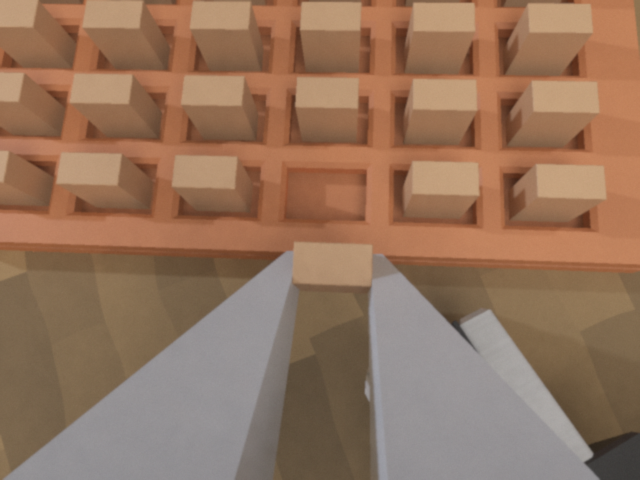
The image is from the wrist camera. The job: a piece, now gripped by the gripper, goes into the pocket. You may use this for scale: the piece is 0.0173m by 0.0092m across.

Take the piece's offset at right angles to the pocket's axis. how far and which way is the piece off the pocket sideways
3 mm right
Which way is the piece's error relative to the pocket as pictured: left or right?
Right
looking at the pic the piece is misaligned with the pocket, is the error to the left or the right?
to the right
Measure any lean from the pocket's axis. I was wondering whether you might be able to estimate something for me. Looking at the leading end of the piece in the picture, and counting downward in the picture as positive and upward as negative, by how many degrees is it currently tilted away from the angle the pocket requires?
-3°
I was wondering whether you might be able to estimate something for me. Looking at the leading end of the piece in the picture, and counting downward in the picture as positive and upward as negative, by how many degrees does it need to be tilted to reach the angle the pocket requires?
+3°
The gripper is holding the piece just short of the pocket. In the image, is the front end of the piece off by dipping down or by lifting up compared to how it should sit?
up
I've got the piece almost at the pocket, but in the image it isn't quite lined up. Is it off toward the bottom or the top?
bottom
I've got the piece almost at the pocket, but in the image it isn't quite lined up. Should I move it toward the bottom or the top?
top
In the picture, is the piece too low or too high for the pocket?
It's too low in the picture.
